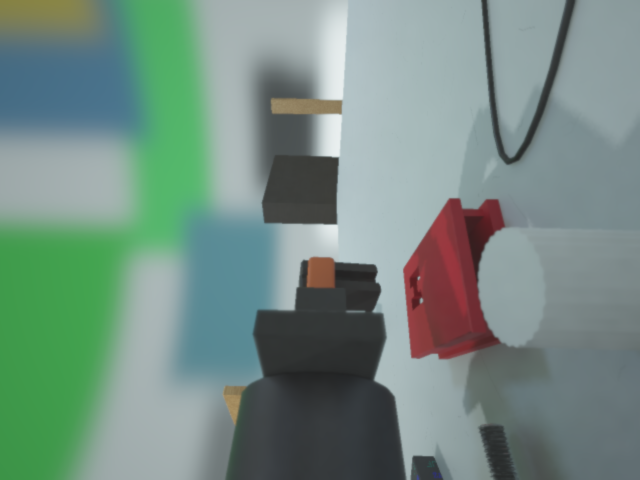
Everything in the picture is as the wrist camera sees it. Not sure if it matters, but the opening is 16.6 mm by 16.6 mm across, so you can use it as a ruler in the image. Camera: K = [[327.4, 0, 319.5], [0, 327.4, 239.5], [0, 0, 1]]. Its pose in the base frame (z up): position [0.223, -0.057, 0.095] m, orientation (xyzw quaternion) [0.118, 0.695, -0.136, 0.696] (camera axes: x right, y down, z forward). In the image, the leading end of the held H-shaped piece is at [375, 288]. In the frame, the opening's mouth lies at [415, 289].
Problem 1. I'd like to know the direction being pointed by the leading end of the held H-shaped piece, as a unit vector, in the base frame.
[0.11, 0.01, -0.99]
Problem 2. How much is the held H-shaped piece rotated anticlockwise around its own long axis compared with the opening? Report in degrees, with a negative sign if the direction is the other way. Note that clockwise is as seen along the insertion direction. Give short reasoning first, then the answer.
Across its leading end, its midline runs from [373, 276] to [378, 300]
Matched to the opening, that would run from [375, 274] to [376, 302]
So it's rolled about 21° anticlockwise
So: 21
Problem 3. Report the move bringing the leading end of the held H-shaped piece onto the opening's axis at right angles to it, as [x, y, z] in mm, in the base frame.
[-0.1, -0.1, 0.0]
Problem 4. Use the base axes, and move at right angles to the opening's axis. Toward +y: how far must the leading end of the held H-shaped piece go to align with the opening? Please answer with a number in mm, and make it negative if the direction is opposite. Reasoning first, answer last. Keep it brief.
Move toward the bottom of the picture ≈ -0.1 mm, along [0.22, 0.98, 0.00]
Move further from the camera ≈ -0.1 mm, along [0.98, -0.22, 0.00]
y: -0.1 × 0.98 + -0.1 × -0.22 = -0.1 mm
So: -0.1
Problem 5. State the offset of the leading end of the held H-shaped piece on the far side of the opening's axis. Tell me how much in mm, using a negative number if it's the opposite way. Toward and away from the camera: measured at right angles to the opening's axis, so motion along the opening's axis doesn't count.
0.1
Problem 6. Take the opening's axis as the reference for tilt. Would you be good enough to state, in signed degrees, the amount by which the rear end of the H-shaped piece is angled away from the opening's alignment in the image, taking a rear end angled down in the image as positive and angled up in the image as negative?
-2°
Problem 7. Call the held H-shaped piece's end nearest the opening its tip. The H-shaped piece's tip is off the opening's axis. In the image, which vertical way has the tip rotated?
Down
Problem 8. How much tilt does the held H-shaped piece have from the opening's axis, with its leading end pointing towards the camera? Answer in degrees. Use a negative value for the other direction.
-6
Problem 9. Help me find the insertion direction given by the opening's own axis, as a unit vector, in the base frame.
[0.00, 0.00, -1.00]
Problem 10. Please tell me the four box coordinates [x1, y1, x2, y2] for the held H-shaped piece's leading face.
[370, 269, 381, 307]
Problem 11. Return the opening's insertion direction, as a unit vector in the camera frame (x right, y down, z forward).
[1.00, 0.02, -0.01]
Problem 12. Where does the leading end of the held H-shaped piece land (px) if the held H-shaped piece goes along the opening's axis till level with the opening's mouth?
[415, 289]
